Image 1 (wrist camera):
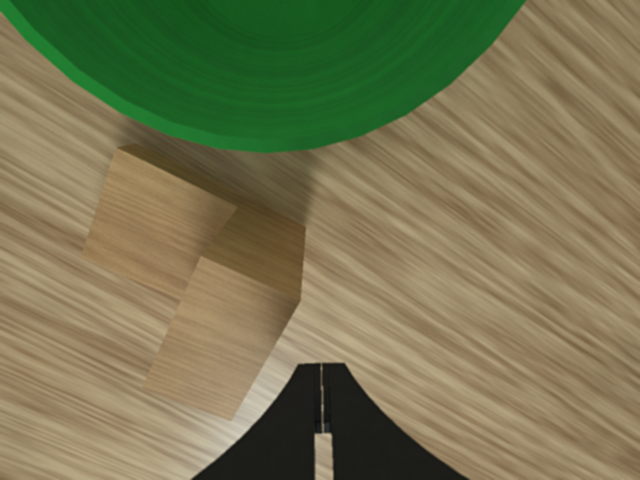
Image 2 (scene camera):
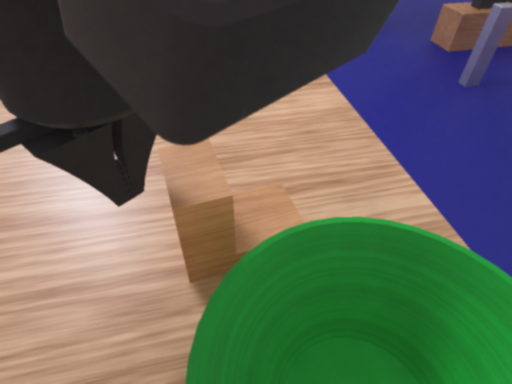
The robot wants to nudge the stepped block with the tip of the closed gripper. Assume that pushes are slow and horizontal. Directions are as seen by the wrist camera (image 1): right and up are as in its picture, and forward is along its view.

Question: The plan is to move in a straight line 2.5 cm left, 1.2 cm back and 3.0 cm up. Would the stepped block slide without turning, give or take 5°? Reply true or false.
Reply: false

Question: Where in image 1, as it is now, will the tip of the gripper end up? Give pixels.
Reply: [241, 284]
